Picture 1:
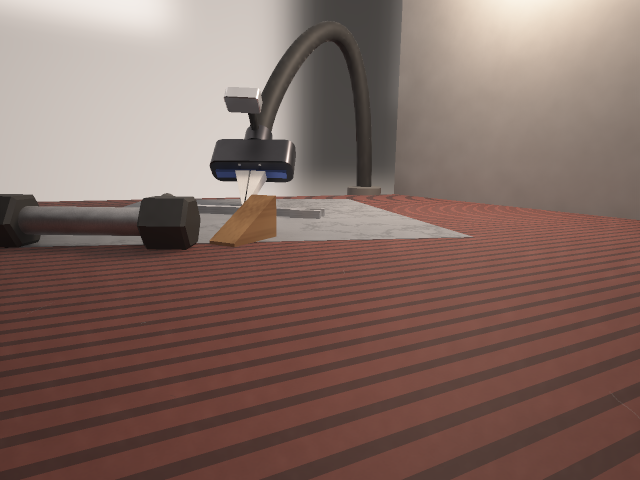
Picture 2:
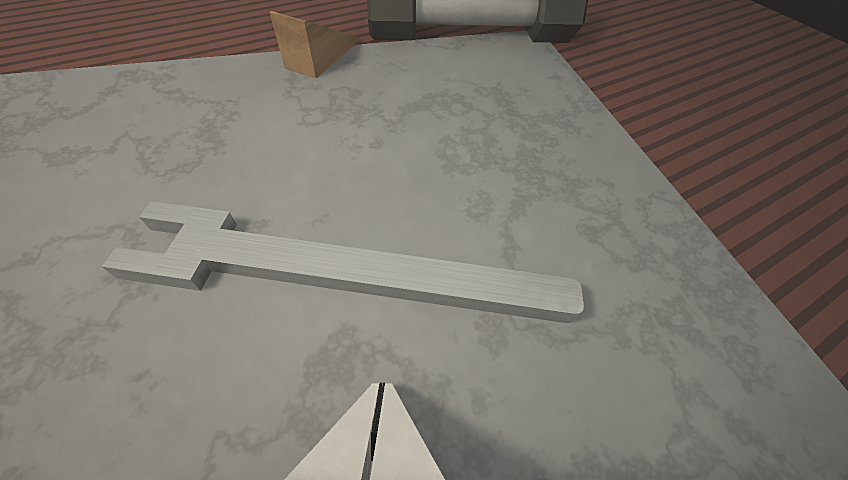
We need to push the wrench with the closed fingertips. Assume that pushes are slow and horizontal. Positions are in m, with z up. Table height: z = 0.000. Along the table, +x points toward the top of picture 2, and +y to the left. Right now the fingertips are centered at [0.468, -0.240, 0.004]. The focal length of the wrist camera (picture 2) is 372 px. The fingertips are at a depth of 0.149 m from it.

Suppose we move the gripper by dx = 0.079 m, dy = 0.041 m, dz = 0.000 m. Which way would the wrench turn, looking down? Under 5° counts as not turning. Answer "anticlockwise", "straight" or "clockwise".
straight
